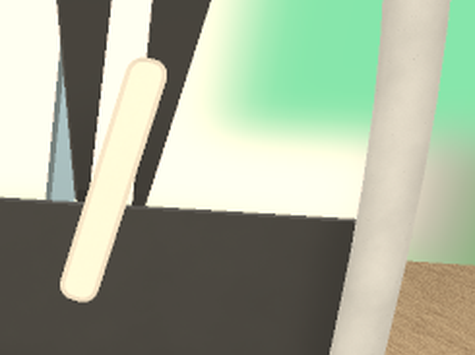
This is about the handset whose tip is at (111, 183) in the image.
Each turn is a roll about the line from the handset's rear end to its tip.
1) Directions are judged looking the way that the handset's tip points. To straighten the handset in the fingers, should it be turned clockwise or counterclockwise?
clockwise
